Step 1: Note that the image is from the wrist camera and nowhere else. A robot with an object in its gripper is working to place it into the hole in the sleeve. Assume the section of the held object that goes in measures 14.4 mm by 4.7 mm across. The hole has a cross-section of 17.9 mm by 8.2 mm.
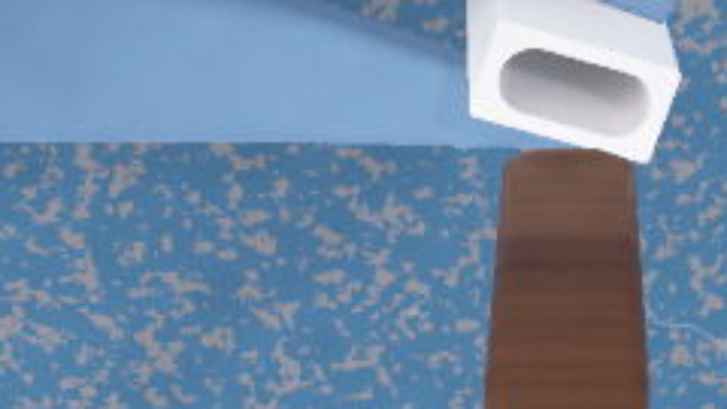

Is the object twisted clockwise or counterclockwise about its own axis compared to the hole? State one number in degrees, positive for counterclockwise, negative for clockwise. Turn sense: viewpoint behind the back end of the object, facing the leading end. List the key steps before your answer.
Across its leading end, its midline runs from [529, 159] to [608, 160]
Matched to the hole, that would run from [531, 148] to [605, 171]
So it's rolled about 18° counterclockwise
Answer: 18

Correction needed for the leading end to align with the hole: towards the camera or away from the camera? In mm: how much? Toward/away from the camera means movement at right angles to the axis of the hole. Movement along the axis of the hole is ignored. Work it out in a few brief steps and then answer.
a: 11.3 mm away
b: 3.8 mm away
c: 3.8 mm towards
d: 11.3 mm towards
Leading end at [568, 159], hole at [575, 93]
Gap along the axis ≈ 8.7 mm
Pushed straight in, it lands at [564, 126]
Its miss has a component of 30.7 px away from the camera
Scale that way ≈ 8.05 px/mm
Offset = 30.7 / 8.05 = 3.8 mm
Answer: c

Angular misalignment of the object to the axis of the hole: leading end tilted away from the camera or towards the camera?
Away

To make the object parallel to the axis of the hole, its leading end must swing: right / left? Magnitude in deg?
Left, 3°
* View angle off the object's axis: 24°
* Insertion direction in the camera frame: [-0.06, -0.53, 0.84]
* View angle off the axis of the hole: 24°
